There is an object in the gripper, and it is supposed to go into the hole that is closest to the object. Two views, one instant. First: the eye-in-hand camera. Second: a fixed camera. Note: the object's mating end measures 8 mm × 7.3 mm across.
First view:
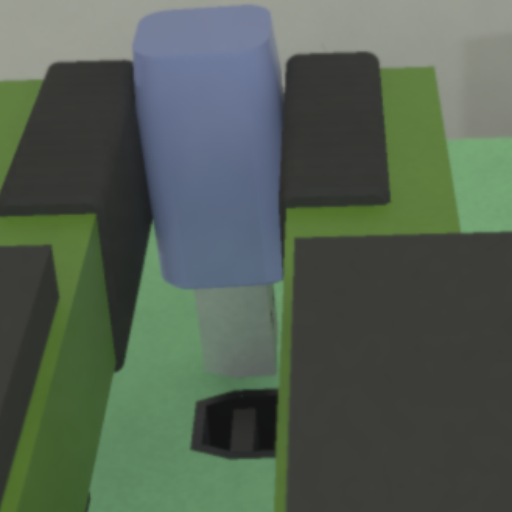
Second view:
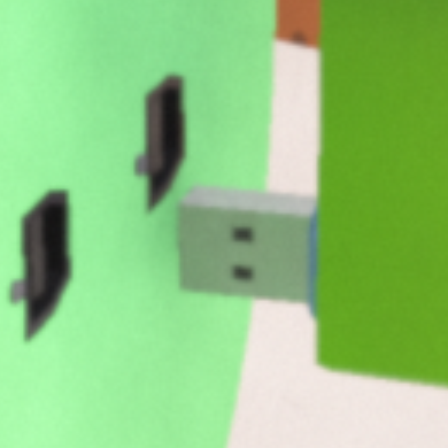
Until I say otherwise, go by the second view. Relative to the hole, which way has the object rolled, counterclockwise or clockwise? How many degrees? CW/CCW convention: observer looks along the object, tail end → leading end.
0°
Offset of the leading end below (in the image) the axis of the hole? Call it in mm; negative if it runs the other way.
7.7
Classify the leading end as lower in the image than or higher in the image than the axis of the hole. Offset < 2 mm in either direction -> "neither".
Lower
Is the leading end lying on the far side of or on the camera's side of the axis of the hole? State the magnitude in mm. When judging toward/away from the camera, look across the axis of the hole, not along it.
3.6 mm to the far side
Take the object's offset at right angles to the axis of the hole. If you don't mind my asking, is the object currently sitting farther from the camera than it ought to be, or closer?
farther
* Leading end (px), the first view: [242, 354]
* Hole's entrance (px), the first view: [242, 423]
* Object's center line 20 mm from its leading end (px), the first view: [222, 190]
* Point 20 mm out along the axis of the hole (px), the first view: [225, 255]
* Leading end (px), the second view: [190, 231]
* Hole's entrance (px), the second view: [165, 136]
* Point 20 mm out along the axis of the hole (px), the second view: [398, 159]
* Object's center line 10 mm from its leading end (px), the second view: [304, 242]
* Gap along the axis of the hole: 2.1 mm
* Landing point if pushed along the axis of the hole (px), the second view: [167, 228]
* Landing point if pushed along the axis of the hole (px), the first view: [243, 370]
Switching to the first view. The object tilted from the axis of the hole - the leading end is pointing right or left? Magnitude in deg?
1° right
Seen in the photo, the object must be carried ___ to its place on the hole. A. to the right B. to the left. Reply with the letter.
B
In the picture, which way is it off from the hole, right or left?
right
